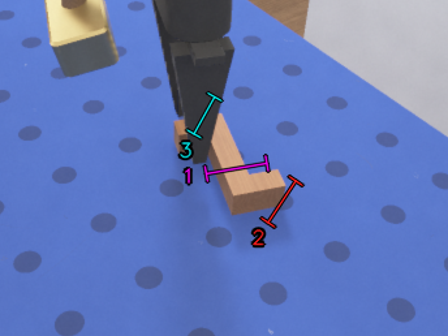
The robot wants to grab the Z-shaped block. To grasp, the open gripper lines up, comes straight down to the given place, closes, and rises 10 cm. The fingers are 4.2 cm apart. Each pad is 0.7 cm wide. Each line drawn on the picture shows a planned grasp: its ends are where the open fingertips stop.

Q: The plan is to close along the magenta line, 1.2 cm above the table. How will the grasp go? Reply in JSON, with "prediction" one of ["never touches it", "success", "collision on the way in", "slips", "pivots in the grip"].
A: {"prediction": "success"}
